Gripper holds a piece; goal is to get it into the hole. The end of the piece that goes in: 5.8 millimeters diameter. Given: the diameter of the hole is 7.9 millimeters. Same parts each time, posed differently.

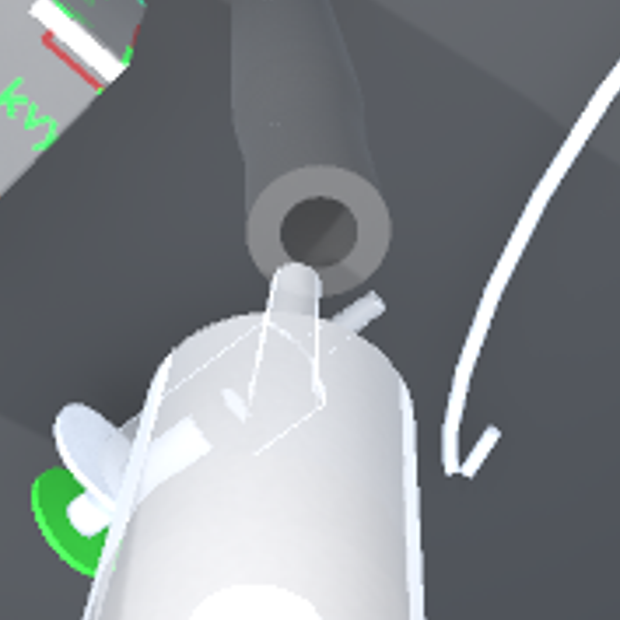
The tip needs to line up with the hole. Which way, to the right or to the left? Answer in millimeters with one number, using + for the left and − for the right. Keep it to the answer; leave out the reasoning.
-3
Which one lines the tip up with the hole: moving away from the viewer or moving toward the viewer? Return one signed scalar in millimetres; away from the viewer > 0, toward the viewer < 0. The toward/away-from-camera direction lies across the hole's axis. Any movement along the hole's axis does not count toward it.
-3

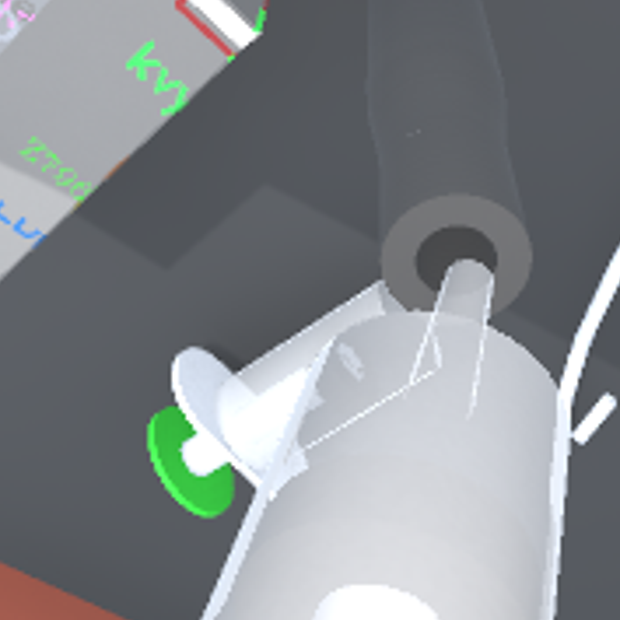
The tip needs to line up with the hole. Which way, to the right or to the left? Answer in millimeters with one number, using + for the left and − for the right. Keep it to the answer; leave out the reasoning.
1
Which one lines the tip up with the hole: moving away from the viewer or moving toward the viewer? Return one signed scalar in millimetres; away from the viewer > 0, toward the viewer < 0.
-2

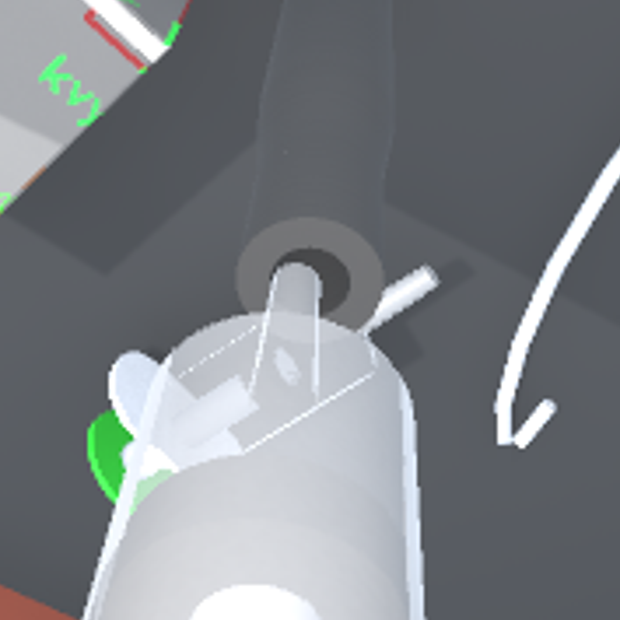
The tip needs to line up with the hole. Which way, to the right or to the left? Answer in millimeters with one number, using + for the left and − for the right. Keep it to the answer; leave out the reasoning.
-1

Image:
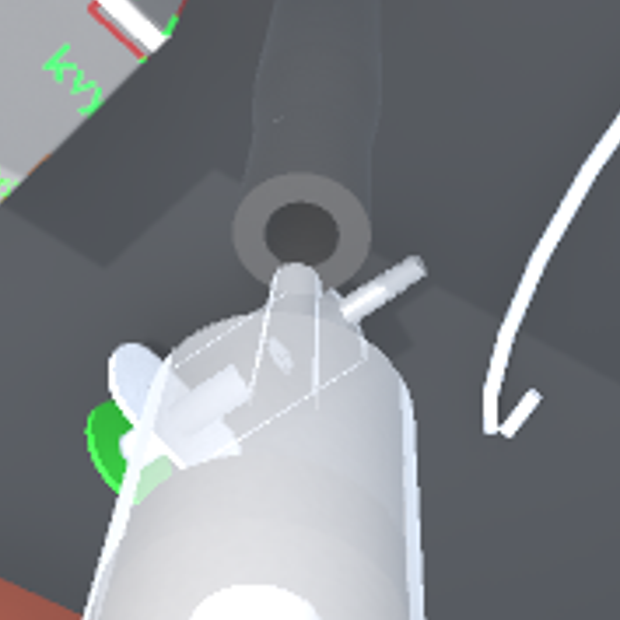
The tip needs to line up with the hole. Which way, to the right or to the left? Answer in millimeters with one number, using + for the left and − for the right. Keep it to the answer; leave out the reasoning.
0
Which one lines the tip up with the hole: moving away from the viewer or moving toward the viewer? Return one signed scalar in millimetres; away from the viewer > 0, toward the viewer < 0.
0
